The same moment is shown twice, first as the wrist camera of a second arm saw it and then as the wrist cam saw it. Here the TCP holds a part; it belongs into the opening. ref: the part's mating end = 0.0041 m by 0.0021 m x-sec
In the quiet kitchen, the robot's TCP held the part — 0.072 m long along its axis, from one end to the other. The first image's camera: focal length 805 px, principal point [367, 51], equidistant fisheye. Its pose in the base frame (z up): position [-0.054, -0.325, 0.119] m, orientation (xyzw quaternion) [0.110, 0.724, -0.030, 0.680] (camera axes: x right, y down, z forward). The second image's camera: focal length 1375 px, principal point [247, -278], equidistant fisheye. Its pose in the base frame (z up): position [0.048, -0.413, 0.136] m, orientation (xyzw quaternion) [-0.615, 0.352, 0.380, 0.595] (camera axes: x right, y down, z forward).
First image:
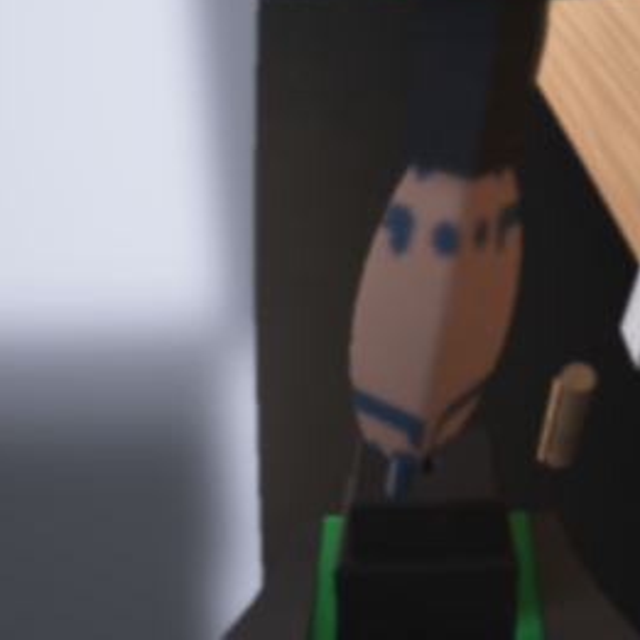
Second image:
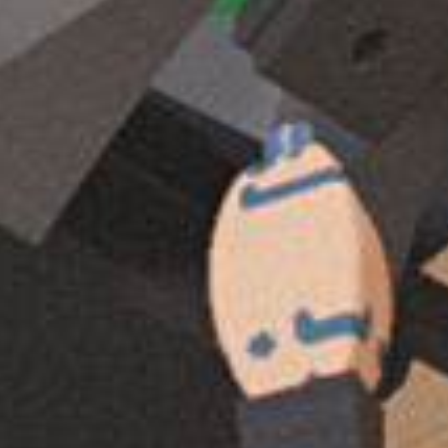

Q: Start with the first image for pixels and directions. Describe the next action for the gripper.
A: Swing the part's tail end 10° left and 8° away from the camera, pivoting on its tip. Roll it 31° counterclockwise, as seen from its tail end. Move the part 2 mm right and 10 mm away from the camera. Then guide it straight in.
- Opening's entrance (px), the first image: [424, 463]
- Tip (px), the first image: [403, 485]
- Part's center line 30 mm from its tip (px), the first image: [466, 148]
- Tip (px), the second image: [288, 133]
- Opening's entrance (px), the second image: [369, 48]
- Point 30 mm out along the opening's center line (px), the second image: [388, 250]
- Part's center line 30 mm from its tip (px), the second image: [311, 415]
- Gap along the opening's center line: 3 mm
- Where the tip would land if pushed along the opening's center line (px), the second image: [288, 116]
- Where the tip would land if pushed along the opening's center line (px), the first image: [404, 514]
